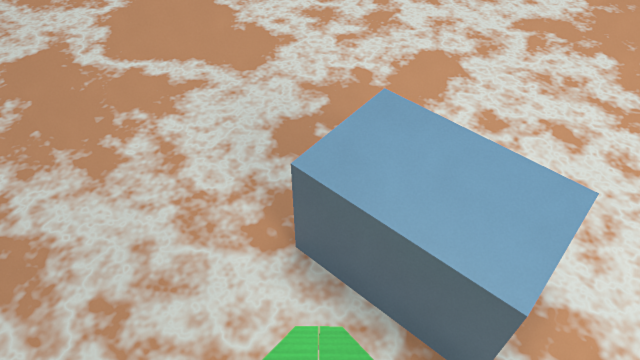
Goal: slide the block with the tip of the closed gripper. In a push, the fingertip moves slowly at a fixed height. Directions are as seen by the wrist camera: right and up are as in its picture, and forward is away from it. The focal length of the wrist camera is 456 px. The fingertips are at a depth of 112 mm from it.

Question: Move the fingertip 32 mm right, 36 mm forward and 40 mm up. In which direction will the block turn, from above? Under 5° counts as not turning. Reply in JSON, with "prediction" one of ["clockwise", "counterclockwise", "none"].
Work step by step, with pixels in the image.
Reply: The push goes from (318, 356) to (416, 189).
In the image, it goes mostly up.
The center of mass is at (426, 223). Projected to the push's height, it's at (435, 196).
The push's line passes left of the center of mass.
Pushing up, left of the center of mass, turns it clockwise.
Answer: {"prediction": "clockwise"}

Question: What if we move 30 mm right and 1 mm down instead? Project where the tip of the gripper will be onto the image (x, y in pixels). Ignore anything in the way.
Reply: (441, 358)

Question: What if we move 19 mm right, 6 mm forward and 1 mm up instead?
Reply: (392, 344)

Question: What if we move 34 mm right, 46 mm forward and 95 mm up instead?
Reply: (416, 30)

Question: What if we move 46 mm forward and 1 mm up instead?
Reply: (319, 302)

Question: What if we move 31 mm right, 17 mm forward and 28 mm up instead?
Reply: (429, 234)

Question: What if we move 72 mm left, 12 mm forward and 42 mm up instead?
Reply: (52, 183)

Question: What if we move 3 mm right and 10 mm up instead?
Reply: (331, 313)
